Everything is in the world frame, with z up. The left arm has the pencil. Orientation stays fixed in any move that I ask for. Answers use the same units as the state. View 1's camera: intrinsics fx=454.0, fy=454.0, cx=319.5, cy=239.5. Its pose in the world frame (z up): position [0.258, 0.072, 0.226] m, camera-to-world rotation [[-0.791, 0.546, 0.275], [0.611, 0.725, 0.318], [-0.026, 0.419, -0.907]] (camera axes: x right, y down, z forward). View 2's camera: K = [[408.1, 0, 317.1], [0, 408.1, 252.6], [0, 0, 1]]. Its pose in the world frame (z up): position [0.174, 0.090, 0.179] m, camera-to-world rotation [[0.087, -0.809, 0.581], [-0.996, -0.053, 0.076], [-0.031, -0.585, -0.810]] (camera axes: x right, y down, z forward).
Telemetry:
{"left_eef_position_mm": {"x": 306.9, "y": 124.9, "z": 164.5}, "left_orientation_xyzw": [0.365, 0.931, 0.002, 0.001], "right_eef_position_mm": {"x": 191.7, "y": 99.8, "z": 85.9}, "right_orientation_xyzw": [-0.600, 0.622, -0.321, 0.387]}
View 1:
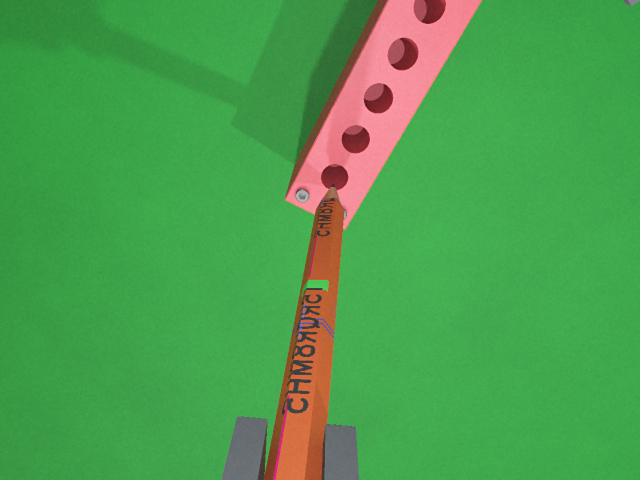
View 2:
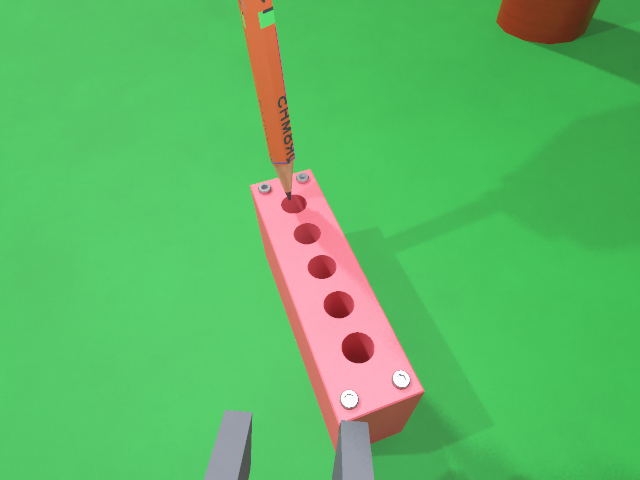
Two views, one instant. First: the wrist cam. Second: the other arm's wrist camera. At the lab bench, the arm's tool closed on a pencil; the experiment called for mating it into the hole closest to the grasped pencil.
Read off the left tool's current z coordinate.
164.5
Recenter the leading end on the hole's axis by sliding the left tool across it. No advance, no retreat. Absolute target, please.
{"x": 304.7, "y": 122.8, "z": 164.5}
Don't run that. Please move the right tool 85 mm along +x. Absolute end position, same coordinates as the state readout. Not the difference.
{"x": 276.7, "y": 99.8, "z": 85.9}
